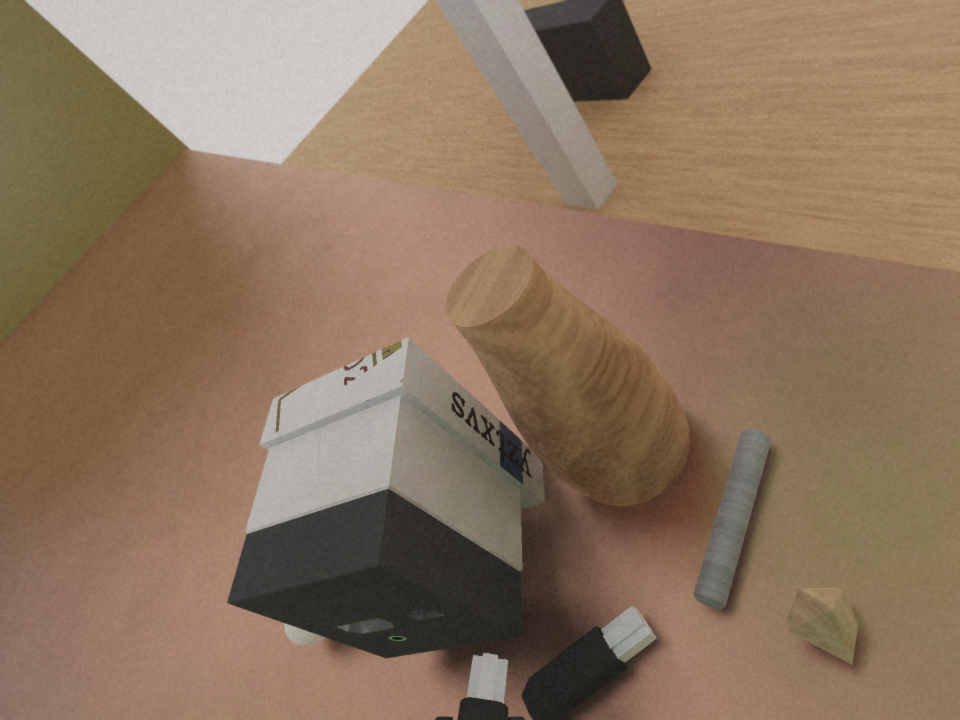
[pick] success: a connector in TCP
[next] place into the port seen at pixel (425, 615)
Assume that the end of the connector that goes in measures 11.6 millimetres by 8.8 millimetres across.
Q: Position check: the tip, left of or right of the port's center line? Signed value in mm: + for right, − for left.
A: +22.7
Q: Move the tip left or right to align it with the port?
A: Left
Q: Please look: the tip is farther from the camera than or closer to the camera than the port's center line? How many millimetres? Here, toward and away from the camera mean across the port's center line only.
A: Closer, 1.9 mm
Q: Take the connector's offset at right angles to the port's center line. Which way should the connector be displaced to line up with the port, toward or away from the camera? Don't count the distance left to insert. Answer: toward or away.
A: away
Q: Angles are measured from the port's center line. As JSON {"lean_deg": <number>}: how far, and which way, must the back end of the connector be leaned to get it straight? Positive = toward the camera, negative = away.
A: {"lean_deg": -15}
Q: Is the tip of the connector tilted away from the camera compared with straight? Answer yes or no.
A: yes
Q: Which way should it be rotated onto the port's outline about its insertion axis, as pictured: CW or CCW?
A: CCW
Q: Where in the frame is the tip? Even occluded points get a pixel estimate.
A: [490, 662]
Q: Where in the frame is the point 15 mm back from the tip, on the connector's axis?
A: [484, 709]
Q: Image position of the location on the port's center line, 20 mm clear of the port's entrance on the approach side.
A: [421, 678]
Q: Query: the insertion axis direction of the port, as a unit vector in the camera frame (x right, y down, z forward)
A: [0.02, -0.77, 0.64]
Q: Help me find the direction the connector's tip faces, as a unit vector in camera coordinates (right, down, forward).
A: [0.14, -0.56, 0.82]
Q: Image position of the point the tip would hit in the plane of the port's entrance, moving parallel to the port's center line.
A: [490, 615]
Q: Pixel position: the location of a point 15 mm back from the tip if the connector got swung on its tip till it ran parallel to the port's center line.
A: [490, 714]
